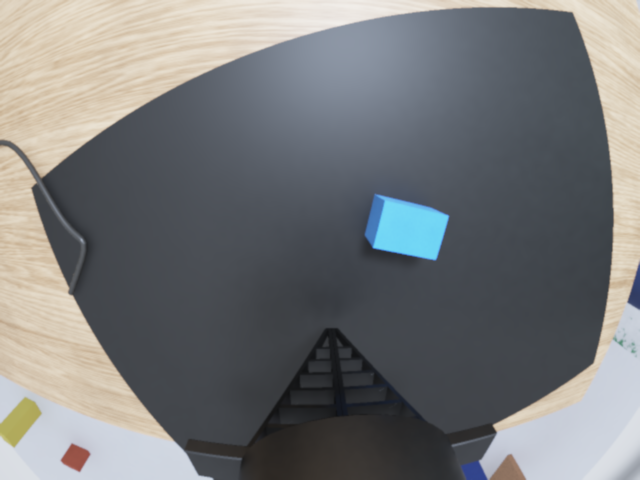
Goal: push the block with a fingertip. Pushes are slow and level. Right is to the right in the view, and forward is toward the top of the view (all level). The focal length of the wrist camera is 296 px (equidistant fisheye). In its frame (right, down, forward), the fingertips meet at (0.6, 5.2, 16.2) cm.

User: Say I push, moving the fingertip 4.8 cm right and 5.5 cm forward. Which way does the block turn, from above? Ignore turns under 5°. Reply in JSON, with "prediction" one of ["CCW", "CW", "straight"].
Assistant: {"prediction": "CCW"}

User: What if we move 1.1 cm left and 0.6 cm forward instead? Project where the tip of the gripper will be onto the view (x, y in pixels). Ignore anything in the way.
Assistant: (311, 322)

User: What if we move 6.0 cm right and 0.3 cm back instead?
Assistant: (429, 329)

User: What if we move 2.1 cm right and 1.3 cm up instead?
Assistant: (372, 342)

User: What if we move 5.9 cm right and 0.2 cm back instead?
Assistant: (429, 327)
